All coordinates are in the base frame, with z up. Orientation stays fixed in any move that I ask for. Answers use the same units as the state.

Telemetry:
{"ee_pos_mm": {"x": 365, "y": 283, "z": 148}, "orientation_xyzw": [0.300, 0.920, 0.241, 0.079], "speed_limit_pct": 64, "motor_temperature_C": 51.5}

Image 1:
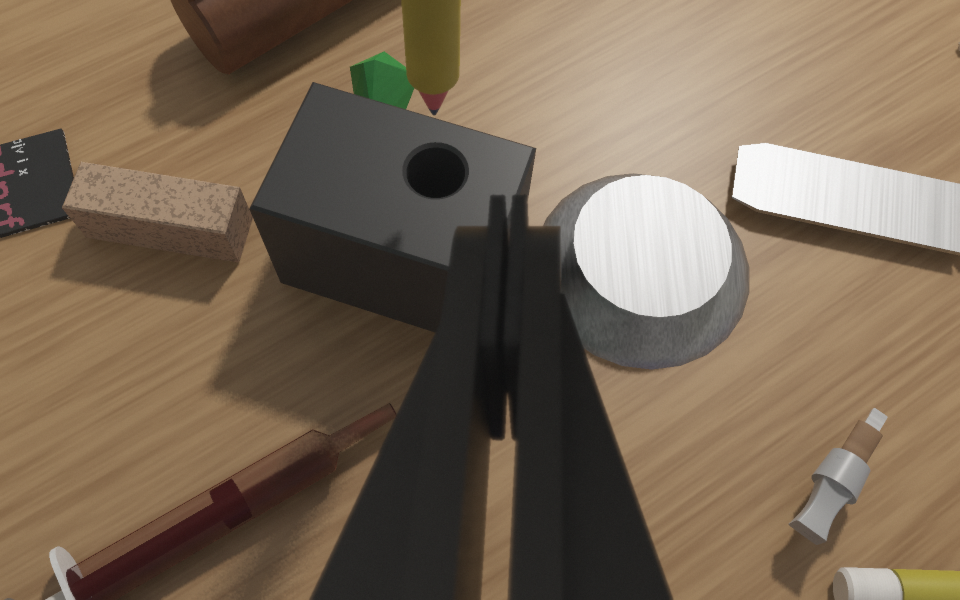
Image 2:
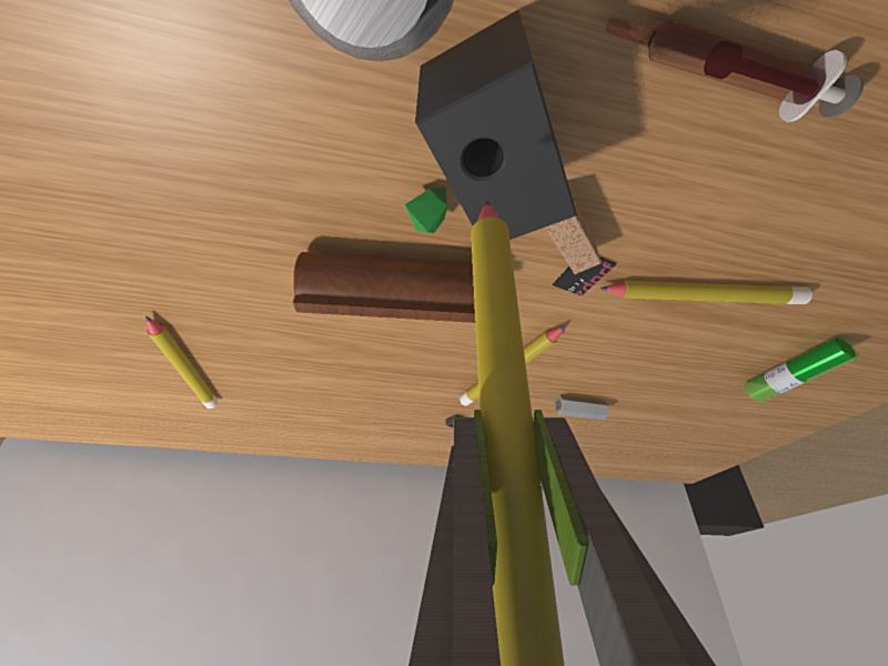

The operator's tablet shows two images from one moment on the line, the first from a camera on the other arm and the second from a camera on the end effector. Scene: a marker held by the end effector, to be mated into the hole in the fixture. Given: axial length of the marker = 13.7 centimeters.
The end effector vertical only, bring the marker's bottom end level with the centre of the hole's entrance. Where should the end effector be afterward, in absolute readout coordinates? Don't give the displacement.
{"x": 365, "y": 283, "z": 123}
